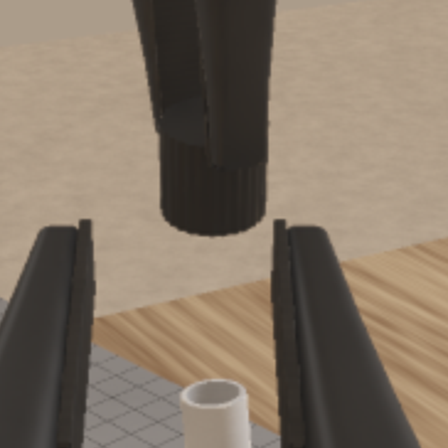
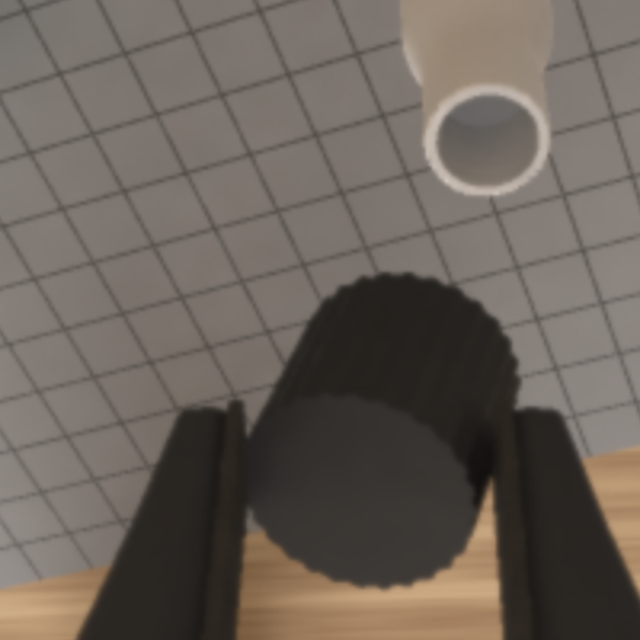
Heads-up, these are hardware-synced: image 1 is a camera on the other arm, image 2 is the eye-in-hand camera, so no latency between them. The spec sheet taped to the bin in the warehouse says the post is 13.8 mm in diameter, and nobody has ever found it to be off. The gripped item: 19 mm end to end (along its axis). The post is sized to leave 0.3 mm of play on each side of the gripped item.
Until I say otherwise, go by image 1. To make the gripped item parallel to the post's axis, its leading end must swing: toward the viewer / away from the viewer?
toward
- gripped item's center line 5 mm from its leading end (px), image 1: (213, 186)
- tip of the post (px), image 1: (213, 392)
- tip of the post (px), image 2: (487, 141)
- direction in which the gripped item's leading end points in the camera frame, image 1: [0.00, 0.82, 0.57]
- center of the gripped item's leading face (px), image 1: (213, 208)
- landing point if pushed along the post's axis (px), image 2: (406, 139)

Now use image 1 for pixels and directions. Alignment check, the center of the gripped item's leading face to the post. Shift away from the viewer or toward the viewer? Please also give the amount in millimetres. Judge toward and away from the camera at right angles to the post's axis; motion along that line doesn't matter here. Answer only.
8.3 mm away

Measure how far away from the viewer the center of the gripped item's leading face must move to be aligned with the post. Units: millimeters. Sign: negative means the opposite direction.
8.3
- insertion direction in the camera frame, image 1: [0.08, 0.93, 0.35]
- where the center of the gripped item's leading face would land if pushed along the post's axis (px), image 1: (229, 409)
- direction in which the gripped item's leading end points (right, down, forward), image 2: [0.25, -0.60, 0.76]
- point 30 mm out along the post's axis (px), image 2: (502, 294)
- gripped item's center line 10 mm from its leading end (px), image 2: (383, 432)

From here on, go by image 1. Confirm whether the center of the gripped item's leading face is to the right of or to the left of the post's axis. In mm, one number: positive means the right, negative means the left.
3.0

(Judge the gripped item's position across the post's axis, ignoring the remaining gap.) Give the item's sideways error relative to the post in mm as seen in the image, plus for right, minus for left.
+3.0 mm
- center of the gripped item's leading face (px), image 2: (410, 368)
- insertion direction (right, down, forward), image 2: [0.00, -0.63, 0.77]
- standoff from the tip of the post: 42.4 mm

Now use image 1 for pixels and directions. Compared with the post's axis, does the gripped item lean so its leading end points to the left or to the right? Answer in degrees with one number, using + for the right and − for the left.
-4
